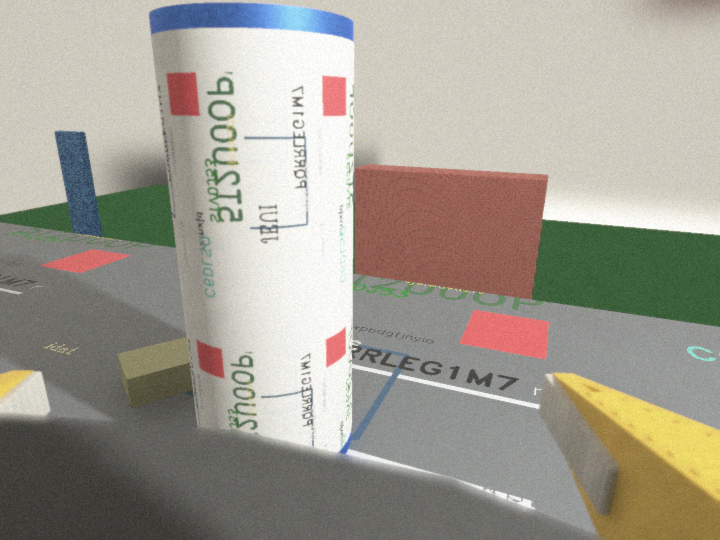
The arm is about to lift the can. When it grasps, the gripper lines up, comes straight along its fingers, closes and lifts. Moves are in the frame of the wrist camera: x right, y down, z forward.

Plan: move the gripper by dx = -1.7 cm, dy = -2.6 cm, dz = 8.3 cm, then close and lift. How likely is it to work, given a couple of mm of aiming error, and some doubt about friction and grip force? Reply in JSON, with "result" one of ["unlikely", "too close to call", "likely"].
{"result": "likely"}

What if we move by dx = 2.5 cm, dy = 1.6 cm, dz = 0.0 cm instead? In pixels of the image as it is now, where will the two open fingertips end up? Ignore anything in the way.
(193, 482) and (684, 483)

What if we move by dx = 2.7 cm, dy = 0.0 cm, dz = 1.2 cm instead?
(228, 375) and (657, 377)

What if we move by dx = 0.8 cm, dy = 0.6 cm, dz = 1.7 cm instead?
(138, 398) and (545, 400)
